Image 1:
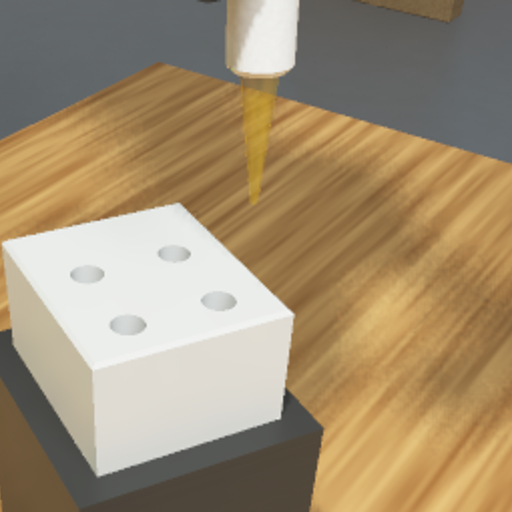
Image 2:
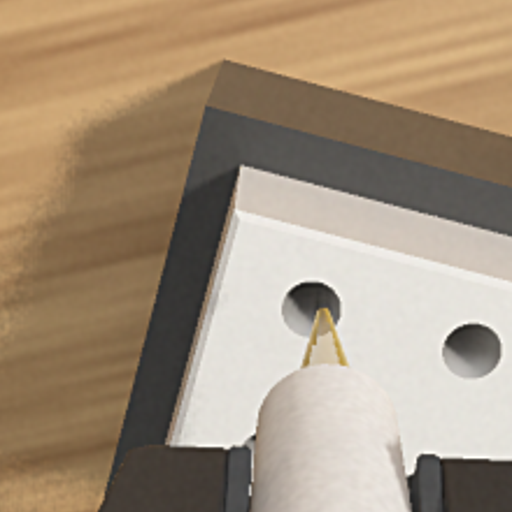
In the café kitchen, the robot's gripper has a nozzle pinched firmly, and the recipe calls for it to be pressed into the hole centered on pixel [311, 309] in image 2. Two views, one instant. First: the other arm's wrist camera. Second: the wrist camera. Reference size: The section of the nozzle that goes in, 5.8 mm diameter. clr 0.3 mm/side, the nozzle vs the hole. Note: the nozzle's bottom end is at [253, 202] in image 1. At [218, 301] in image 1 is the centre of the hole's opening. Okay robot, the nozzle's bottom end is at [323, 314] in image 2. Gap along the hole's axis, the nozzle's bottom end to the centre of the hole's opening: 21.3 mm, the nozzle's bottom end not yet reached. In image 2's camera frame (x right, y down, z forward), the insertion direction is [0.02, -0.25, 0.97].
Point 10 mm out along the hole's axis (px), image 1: [222, 250]
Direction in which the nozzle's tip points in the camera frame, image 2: [0.04, -0.32, 0.95]
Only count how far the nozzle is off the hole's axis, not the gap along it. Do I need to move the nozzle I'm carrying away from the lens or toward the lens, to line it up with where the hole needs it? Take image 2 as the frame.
I need to move it away from the lens.
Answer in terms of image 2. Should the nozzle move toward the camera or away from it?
away
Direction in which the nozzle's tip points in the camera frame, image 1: [0.01, 0.77, 0.64]
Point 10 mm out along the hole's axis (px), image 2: [314, 341]
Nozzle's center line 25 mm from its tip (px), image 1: [261, 30]
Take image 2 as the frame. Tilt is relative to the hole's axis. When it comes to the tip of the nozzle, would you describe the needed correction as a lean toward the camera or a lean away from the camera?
Away
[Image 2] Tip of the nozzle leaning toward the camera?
Yes
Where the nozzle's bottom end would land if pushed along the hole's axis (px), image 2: [315, 249]
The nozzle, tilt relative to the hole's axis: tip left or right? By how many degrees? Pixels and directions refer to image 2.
Right, 1.8°
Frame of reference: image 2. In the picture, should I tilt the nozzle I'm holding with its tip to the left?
Yes
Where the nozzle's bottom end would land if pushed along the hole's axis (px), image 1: [243, 318]
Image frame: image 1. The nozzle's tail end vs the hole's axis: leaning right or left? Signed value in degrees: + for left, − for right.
2.2
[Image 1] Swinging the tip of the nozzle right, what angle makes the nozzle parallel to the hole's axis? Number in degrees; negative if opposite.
-2.2
